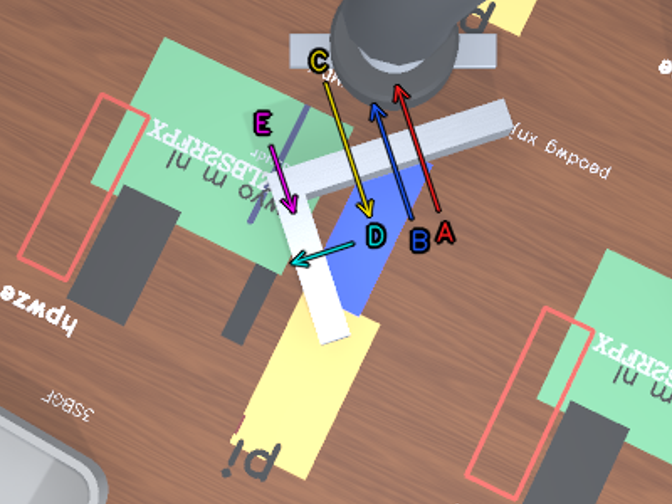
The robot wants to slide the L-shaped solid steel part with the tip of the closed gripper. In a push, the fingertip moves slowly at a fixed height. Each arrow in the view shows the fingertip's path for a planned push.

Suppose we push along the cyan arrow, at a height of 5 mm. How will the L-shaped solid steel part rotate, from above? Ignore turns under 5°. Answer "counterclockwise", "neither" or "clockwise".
clockwise
